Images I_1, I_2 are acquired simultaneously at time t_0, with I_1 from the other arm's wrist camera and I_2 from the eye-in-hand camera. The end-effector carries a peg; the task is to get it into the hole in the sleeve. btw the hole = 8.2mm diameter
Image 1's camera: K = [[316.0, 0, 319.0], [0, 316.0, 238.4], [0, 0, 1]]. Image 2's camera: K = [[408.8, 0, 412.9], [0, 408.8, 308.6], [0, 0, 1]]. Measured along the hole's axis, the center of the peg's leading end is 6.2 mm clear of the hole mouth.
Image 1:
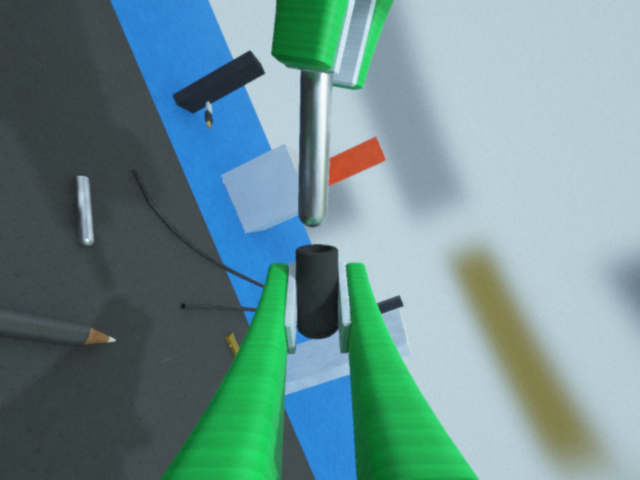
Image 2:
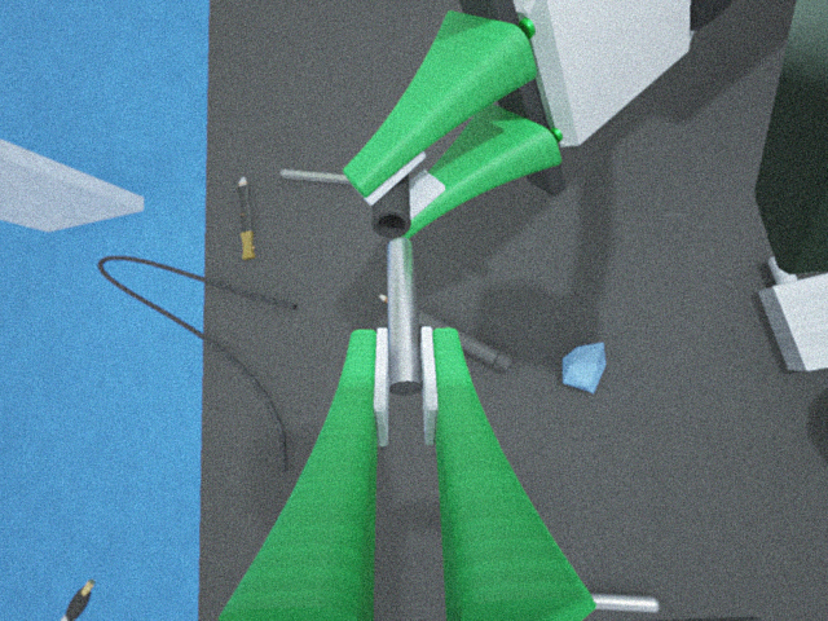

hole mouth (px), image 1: (317, 248)
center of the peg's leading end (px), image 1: (312, 226)
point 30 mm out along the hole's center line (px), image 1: (316, 131)
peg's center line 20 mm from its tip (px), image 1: (314, 146)
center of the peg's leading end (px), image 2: (399, 241)
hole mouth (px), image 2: (391, 225)
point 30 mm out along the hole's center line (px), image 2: (392, 311)
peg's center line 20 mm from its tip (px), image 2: (402, 297)
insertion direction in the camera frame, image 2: [-0.04, -0.83, 0.55]
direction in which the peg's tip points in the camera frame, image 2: [-0.05, -0.81, 0.59]
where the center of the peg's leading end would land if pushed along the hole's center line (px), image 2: (399, 225)
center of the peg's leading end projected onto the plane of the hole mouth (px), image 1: (312, 250)

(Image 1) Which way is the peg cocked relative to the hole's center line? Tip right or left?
left

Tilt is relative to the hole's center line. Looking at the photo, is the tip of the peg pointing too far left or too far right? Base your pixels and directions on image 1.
It's pointing too far left.

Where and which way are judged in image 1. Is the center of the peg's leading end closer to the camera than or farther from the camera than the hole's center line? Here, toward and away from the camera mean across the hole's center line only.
closer

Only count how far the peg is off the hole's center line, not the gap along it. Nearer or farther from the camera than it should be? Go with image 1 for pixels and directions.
nearer

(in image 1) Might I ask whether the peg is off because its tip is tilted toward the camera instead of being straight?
No

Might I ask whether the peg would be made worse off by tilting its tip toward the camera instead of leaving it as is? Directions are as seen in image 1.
No

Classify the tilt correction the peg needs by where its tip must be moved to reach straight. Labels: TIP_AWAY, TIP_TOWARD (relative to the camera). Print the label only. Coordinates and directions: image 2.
TIP_TOWARD

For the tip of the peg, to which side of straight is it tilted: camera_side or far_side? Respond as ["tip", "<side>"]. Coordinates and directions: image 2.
["tip", "far_side"]
